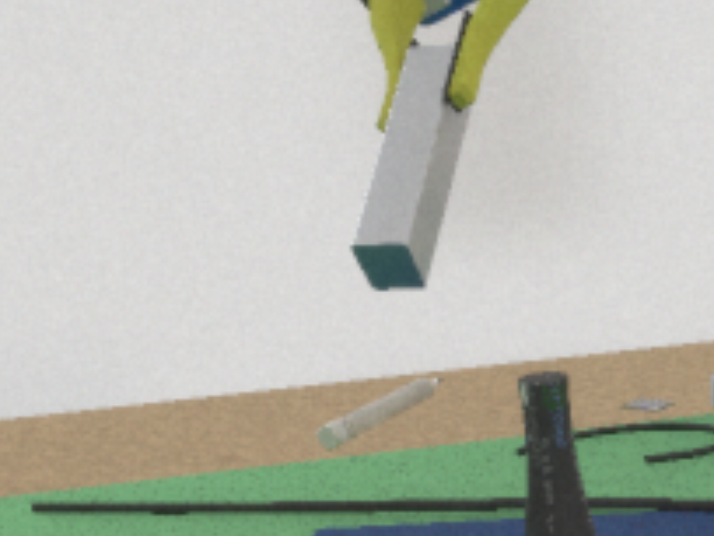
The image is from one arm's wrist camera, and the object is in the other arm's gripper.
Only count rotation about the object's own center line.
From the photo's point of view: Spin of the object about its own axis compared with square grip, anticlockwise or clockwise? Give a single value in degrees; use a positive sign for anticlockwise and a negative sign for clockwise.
-21
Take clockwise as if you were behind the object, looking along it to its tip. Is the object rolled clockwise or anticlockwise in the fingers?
Anticlockwise
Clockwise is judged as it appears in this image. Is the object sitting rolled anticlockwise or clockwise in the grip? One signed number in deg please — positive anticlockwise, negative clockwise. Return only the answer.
-21
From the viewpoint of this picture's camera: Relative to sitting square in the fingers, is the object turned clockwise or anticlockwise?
Clockwise
